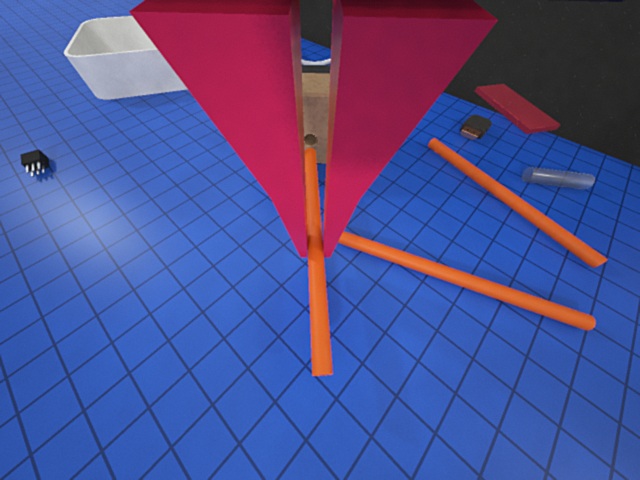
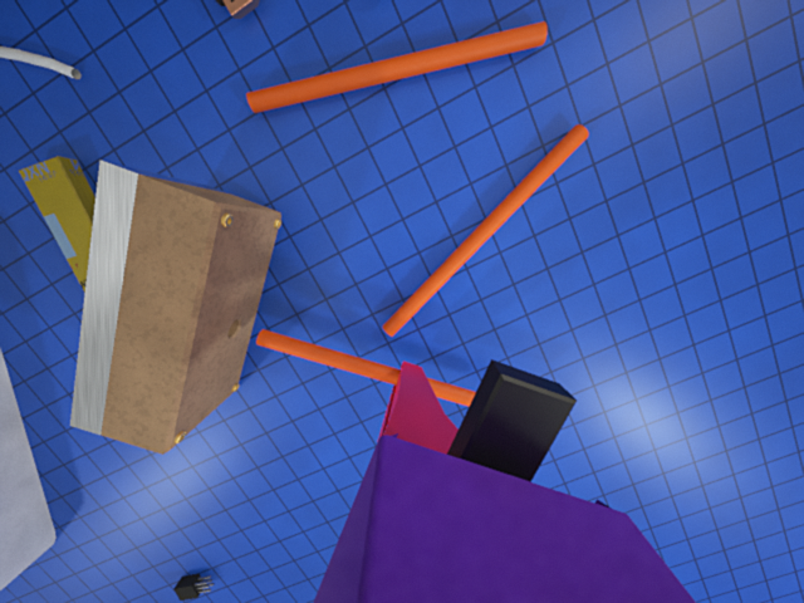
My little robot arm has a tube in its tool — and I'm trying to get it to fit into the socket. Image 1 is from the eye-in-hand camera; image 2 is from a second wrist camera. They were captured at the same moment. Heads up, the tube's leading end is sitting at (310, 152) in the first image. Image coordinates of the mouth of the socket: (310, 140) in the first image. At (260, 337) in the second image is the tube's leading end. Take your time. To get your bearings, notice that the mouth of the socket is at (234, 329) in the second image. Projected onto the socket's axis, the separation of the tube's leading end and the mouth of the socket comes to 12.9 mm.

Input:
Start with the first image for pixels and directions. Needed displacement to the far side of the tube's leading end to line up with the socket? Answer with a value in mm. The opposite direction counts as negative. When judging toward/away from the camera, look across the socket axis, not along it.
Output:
-0.9
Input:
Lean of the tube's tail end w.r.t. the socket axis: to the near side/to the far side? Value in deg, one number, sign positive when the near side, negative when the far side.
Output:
0
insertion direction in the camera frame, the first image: [-0.01, -0.84, 0.54]
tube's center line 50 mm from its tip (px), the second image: (355, 364)
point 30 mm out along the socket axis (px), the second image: (292, 348)
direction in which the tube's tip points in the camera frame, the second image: [-0.96, -0.29, -0.04]
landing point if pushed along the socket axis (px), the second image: (235, 328)
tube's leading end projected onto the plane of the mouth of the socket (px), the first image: (310, 141)
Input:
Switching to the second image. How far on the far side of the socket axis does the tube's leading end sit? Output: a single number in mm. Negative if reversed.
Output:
0.8
